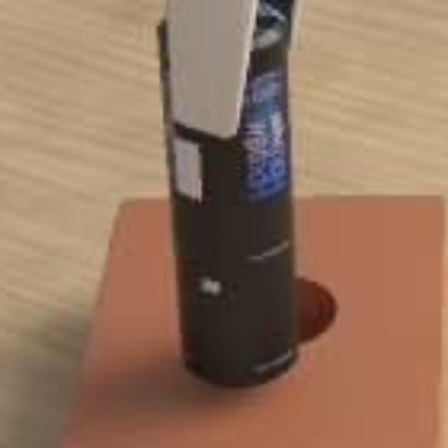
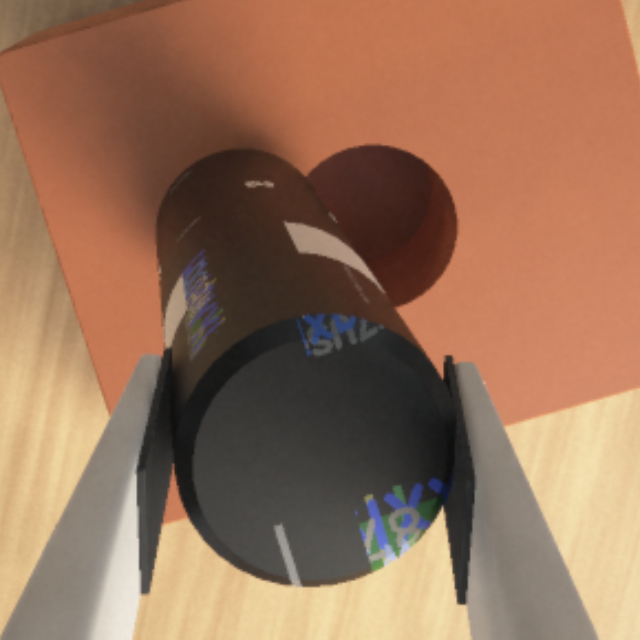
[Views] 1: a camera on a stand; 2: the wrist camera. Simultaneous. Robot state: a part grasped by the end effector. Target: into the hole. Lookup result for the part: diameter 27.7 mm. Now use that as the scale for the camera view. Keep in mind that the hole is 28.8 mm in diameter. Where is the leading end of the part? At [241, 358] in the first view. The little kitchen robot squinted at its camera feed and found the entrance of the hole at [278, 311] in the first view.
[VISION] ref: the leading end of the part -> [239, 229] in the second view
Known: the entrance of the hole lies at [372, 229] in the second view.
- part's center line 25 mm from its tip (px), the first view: [235, 268]
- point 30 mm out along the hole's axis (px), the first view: [269, 211]
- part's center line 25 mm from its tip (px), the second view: [255, 272]
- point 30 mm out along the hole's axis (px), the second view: [394, 281]
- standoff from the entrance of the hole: 3 mm
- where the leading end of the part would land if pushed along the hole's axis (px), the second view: [239, 225]
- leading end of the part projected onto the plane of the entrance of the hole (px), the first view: [242, 366]

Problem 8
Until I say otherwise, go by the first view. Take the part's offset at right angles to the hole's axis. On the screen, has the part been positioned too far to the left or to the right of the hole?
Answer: It has been positioned too far to the left.

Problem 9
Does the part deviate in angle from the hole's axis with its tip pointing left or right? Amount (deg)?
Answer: 2° left

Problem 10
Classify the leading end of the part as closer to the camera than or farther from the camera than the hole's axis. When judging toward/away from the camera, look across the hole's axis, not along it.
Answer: closer

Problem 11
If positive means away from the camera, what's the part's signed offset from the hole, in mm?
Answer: -20 mm

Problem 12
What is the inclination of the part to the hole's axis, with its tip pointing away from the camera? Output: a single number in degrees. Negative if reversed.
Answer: -5

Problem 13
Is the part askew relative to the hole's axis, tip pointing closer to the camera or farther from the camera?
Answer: closer

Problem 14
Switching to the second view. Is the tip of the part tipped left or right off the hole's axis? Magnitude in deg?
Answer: 5° left

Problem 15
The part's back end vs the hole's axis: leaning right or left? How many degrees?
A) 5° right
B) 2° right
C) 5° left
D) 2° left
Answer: A
